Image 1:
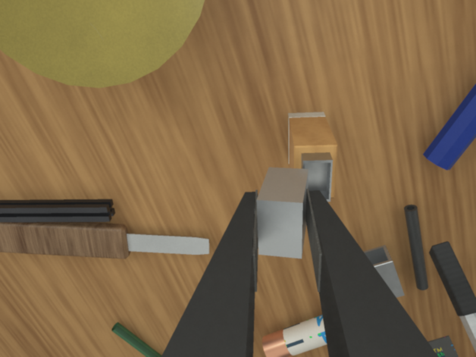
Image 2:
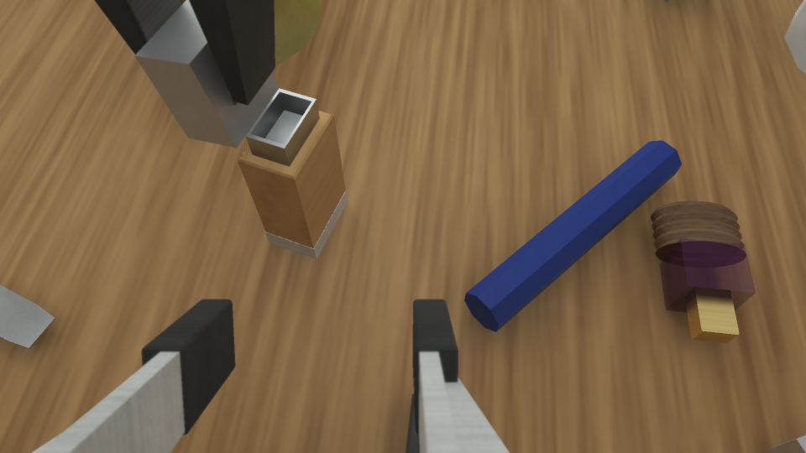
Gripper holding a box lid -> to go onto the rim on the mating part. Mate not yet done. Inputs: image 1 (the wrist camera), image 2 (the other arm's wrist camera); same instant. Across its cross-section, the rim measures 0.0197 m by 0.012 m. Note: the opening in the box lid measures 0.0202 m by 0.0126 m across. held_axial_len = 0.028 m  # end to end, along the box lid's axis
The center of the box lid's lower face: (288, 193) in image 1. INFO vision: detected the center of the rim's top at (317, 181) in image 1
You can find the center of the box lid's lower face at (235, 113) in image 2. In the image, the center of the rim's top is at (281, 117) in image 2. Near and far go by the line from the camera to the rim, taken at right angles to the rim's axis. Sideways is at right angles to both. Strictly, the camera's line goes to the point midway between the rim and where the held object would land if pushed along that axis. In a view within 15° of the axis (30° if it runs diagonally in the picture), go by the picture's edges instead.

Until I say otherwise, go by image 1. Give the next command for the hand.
Swing the box lid's back end 9 deg right, pivoting on its leading end. Shift the box lid 12.6 mm right and 2.3 mm to the near side. Then push it straight on.

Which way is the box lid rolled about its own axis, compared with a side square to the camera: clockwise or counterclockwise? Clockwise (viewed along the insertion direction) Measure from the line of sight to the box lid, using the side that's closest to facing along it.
counterclockwise
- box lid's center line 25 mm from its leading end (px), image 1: (280, 225)
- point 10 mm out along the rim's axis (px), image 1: (320, 193)
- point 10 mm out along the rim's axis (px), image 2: (274, 91)
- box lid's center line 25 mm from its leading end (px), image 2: (195, 38)
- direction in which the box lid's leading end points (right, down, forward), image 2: [0.16, 0.58, 0.80]
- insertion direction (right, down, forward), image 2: [0.01, 0.53, 0.85]
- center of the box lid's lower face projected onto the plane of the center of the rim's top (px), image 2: (236, 116)
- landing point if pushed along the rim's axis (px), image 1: (288, 191)

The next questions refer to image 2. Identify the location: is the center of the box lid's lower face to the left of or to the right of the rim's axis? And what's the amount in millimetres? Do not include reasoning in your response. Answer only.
left, 11.9 mm

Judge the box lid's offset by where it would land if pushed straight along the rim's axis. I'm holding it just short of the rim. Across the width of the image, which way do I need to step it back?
To the right.
